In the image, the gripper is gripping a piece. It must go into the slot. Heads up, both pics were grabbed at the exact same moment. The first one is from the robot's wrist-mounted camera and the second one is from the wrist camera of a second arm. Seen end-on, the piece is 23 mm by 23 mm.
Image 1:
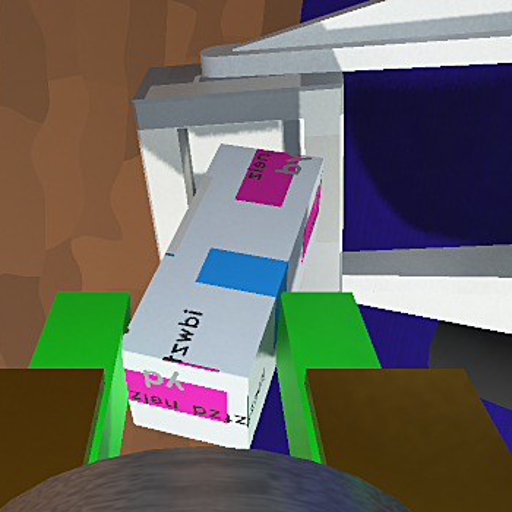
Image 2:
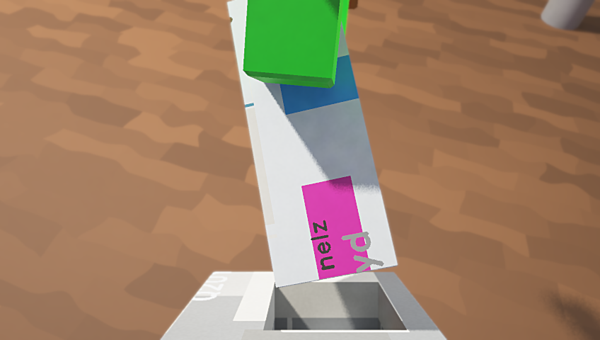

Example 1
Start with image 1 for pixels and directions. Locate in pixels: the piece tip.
(270, 192)

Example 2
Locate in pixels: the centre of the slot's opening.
(242, 181)

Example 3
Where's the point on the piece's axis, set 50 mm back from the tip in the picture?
(204, 356)

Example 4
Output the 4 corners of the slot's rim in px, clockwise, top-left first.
(176, 128), (300, 119), (303, 230), (192, 236)

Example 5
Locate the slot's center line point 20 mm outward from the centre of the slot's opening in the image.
(237, 221)

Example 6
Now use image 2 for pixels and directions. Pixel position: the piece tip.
(338, 271)

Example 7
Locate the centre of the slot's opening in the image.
(330, 302)

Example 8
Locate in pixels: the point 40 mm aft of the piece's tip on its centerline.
(303, 99)

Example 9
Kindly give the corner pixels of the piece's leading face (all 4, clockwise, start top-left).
(276, 288), (294, 275), (386, 258), (397, 265)

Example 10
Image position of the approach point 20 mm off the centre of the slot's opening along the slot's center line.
(330, 218)

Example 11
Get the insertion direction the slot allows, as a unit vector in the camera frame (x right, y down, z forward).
[0.00, 1.00, 0.05]

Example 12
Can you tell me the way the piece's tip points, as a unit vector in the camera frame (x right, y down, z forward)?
[0.19, 0.97, -0.18]

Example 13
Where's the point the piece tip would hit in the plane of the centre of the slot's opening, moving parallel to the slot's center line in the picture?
(338, 315)

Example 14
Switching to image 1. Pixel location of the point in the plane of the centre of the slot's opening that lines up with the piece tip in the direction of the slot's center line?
(271, 175)

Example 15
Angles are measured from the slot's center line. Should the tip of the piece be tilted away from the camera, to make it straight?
Yes

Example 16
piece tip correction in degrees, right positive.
-11

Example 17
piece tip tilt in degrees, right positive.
11

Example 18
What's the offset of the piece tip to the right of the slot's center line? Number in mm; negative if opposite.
6.8

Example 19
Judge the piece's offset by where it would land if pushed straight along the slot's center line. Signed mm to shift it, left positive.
6.8 mm

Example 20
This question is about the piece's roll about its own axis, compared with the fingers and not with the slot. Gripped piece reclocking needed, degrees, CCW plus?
-3°

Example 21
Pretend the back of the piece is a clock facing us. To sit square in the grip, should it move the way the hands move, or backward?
It should move the way the hands move, 3°.

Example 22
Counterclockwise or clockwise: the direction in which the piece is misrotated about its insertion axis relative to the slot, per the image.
clockwise

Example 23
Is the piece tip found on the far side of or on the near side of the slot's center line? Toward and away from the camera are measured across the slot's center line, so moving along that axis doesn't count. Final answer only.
near side
